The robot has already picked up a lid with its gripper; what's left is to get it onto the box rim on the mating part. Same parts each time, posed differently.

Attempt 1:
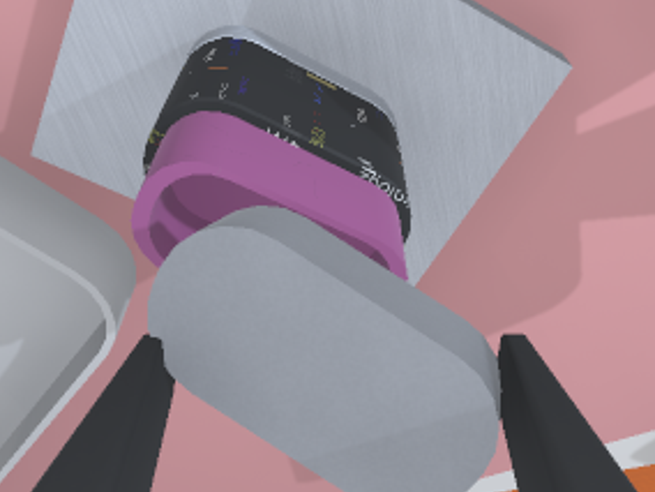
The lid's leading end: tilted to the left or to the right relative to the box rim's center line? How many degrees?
14° right
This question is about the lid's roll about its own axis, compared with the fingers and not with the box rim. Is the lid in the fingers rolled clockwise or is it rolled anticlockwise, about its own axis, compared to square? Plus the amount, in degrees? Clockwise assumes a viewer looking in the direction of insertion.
30° clockwise
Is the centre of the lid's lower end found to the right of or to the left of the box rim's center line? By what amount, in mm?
12.8 mm right
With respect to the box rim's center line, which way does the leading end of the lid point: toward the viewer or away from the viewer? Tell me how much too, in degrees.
17° away
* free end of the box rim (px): [273, 258]
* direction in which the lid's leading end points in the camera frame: [0.23, -0.34, 0.91]

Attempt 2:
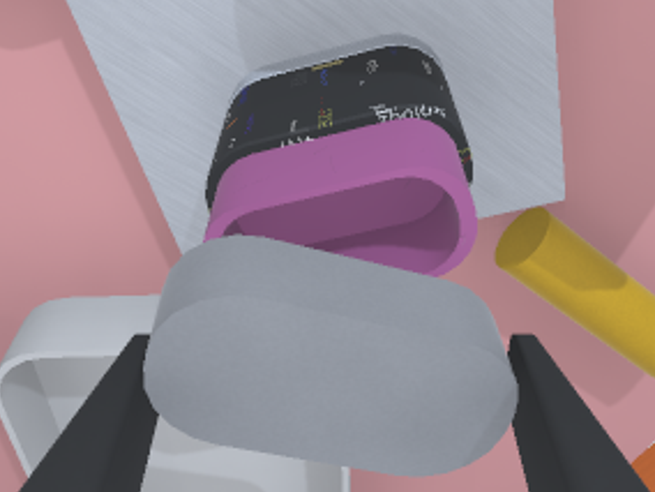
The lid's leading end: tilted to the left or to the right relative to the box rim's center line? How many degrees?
2° left
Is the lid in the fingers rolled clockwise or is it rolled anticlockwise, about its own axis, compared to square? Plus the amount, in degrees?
17° clockwise
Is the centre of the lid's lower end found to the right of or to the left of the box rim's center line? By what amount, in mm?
1.2 mm left
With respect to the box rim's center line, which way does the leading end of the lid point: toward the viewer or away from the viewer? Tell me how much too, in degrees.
0°
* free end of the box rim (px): [338, 244]
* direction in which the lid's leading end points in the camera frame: [-0.04, -0.61, 0.79]

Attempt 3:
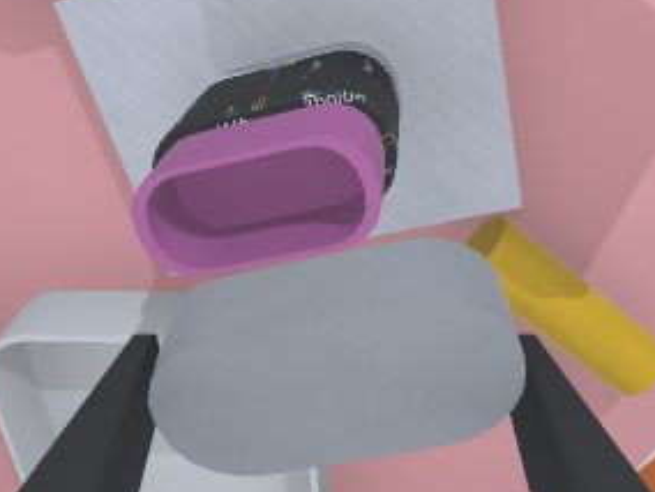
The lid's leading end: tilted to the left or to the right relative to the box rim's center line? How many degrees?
6° left
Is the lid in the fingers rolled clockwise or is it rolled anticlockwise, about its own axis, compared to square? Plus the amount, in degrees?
14° anticlockwise
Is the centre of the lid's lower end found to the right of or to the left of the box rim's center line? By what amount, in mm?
20.6 mm right
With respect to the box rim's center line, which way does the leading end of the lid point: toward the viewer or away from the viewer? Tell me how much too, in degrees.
3° toward
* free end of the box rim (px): [253, 211]
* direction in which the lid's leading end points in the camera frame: [0.00, -0.62, 0.78]

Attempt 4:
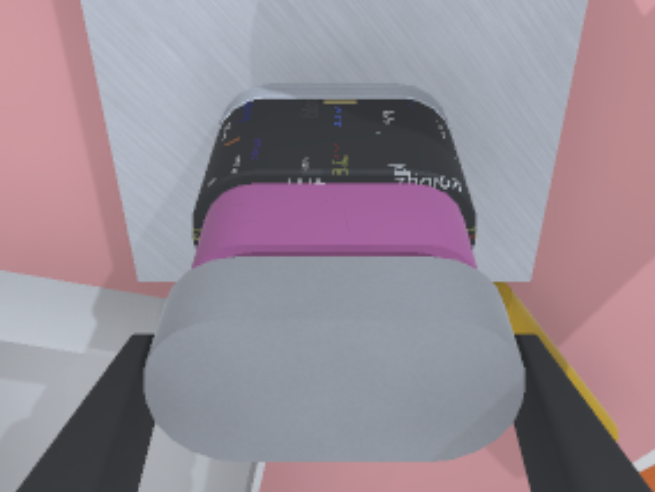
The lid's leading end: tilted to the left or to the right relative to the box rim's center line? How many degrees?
0°
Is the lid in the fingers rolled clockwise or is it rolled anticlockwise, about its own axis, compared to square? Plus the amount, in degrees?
0°
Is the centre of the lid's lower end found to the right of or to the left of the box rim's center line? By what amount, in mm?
0.0 mm
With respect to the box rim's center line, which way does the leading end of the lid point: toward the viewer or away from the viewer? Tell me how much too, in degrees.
0°
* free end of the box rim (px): [334, 303]
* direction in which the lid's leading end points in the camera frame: [0.00, -0.62, 0.78]
